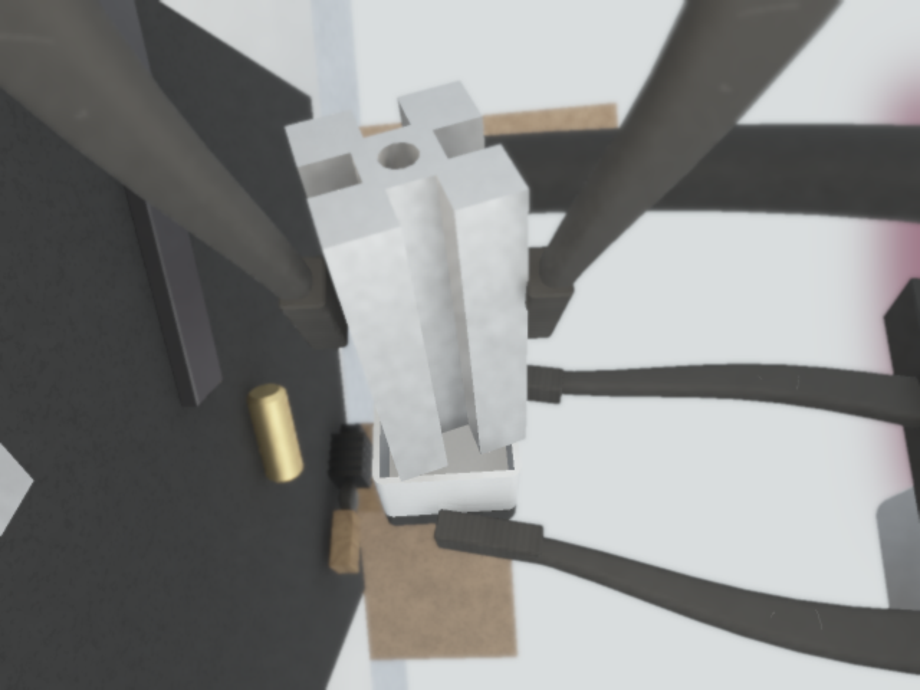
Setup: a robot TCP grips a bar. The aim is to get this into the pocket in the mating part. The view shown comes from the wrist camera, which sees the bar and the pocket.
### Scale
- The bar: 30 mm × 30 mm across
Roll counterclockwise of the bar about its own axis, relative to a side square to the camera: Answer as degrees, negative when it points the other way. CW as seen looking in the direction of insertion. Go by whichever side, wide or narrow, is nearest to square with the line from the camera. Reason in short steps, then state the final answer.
Across its leading end, its midline runs from [383, 427] to [502, 387]
Square to the camera, that would run from [381, 418] to [505, 395]
So it's rolled about 9° counterclockwise
Answer: 9
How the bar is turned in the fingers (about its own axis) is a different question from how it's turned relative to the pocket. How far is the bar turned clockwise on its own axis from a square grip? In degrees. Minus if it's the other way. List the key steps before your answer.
Across its leading end, its midline runs from [383, 427] to [502, 387]
Square in the fingers, that would run from [381, 412] to [506, 401]
So it's rolled about 16° counterclockwise
Answer: -16
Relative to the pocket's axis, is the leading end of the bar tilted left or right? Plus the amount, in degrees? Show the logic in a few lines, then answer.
Leading end at [443, 407]
50 mm back along its center line: [417, 261]
If it were straight, that would be at [430, 269]
The difference has a component of 11.8 px left
At about 5.63 px/mm, that's 11.8 / 5.63 = 2.1 mm
Its back end leans asin(2.1 / 50) = 2° that way, so its leading end points right
Answer: Right, 2°
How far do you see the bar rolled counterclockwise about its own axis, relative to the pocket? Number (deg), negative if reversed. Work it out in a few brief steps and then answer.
Across its leading end, its midline runs from [383, 427] to [502, 387]
Matched to the pocket, that would run from [381, 412] to [506, 401]
So it's rolled about 16° counterclockwise
Answer: 16
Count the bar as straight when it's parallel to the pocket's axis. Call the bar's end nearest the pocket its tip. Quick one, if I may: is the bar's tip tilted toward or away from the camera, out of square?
Toward
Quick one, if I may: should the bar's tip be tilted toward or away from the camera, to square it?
Away
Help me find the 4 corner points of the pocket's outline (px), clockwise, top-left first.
[380, 364], [502, 356], [514, 469], [379, 478]
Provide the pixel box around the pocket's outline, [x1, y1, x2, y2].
[379, 356, 514, 478]
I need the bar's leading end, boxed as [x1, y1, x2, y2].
[368, 341, 526, 481]
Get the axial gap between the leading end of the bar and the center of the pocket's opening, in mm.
3.5 mm
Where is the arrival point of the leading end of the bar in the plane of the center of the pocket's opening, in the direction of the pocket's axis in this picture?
[444, 414]
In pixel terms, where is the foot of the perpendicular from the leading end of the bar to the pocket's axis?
[443, 407]
